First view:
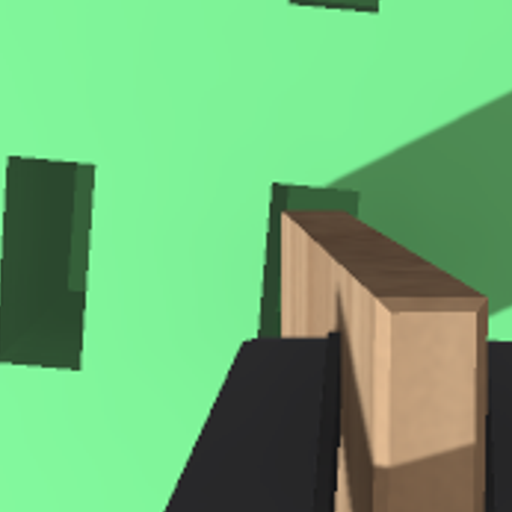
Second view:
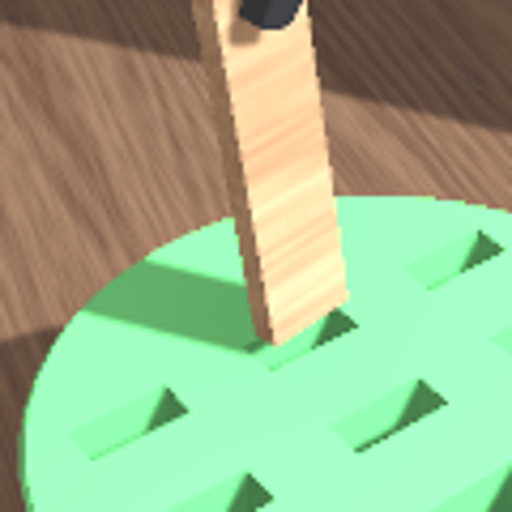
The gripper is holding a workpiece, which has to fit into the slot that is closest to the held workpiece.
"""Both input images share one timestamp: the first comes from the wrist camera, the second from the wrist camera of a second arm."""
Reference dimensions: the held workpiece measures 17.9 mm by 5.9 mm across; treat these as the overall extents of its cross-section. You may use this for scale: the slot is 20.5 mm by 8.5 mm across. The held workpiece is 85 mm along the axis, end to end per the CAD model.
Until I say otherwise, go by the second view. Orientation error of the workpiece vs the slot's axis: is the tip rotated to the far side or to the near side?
Near side

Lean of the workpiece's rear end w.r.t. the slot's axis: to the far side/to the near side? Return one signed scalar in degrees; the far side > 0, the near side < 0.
2

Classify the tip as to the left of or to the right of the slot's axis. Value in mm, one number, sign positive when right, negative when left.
0.0

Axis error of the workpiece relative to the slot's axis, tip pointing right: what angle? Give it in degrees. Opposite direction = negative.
7

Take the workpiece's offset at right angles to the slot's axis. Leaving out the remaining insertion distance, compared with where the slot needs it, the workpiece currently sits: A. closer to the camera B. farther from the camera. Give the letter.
B

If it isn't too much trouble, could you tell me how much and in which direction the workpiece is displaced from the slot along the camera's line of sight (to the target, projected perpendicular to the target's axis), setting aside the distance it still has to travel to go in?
1.0 mm away from the camera

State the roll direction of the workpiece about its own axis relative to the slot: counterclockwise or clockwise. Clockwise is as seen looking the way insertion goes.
Counterclockwise

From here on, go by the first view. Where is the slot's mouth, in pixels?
(305,290)

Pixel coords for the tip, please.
(311,303)

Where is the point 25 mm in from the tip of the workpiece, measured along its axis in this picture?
(333,333)

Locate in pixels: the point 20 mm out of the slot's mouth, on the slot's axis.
(296,327)

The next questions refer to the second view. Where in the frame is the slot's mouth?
(302,336)

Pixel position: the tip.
(302,319)

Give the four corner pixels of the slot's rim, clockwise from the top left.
(243,346), (332,302), (360,326), (270,372)

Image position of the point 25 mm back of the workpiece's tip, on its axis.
(284,209)

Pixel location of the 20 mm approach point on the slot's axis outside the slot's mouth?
(301,251)

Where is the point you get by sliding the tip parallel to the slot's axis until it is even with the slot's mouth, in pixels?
(302,332)

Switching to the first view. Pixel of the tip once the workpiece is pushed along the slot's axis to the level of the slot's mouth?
(313,297)

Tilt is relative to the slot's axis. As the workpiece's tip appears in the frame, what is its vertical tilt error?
Tip tilted down

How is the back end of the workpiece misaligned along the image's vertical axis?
Tilted up
